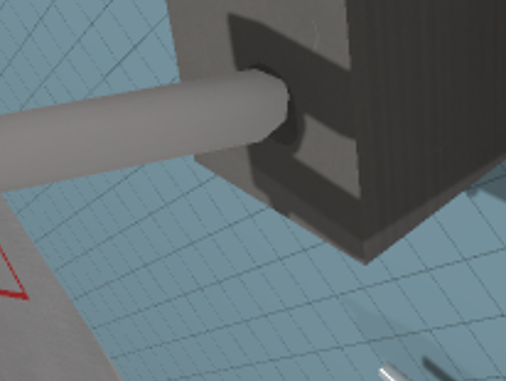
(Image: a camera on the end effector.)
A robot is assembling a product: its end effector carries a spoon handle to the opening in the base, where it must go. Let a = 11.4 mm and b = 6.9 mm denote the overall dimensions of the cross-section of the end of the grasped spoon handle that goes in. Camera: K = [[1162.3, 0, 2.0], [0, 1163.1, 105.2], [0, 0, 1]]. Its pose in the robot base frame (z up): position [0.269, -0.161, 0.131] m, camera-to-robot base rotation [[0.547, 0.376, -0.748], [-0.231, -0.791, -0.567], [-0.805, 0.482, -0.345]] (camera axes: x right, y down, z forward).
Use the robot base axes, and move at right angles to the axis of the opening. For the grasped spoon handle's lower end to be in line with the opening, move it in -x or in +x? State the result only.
-x
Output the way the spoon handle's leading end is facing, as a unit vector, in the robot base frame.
[0.25, -0.24, -0.94]
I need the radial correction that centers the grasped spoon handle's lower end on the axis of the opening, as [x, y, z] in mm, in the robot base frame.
[-3.2, -3.0, 0.0]
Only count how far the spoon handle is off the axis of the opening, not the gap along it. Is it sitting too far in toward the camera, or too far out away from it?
Too far in toward the camera
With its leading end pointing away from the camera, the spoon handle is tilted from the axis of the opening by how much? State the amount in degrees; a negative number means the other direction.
0
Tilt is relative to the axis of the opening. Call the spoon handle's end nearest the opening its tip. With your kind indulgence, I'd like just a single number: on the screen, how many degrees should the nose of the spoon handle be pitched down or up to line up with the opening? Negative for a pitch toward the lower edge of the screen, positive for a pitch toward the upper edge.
+20°
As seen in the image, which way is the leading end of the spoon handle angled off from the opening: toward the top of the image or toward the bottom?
bottom
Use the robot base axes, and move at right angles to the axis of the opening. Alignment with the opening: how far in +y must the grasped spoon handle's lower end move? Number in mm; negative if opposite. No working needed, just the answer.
-3.0
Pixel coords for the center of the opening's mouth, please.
(271, 104)
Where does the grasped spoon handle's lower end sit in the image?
(279, 101)
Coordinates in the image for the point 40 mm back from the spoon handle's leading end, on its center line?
(27, 148)
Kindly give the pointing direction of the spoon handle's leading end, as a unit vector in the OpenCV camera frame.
[0.95, -0.17, 0.27]
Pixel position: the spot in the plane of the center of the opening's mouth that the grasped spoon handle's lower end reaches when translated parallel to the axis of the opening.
(285, 97)
